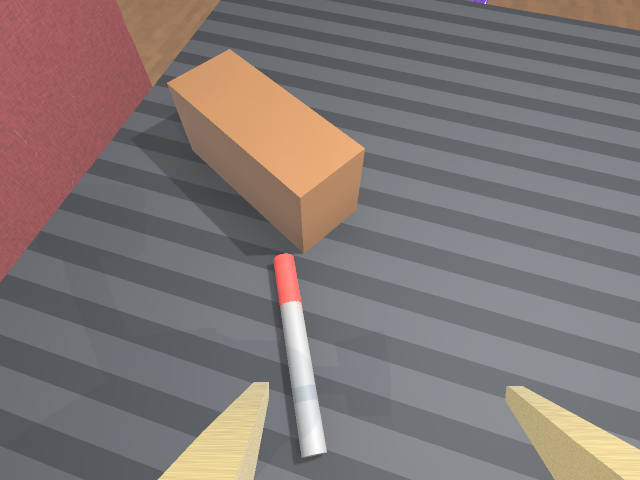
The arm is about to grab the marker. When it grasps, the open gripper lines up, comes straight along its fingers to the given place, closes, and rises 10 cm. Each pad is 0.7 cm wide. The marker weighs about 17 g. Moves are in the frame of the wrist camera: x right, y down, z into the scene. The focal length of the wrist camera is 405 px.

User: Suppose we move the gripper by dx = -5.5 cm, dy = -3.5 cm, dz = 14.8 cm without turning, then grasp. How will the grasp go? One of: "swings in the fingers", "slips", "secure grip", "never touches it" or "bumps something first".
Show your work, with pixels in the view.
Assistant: Open fingertips: (222, 272) and (346, 274)
Their height above the table: 1.0 cm
Way in: clear.
The fingers overlap it by 1.1 cm from their tips.
Width at the pads: 1.6 cm
Once gripped, the pads press on it about 20° from head-on.
Weight: about 17 g
Center of mass: (297, 344)
The pads can hold that.
Answer: secure grip

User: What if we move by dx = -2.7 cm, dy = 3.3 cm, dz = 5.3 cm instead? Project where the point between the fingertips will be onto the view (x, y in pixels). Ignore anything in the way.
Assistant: (319, 415)

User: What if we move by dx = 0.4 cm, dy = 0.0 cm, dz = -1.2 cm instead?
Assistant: (403, 401)

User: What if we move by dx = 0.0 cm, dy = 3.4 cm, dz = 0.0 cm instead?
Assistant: (387, 474)

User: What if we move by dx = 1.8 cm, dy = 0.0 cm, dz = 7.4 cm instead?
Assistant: (397, 343)

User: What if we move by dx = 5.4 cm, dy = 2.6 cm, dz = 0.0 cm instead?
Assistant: (521, 454)

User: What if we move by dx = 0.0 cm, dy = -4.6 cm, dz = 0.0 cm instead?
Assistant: (387, 275)

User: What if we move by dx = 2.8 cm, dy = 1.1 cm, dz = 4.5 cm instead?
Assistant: (427, 379)

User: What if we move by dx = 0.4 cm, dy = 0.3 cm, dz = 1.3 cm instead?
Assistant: (391, 387)
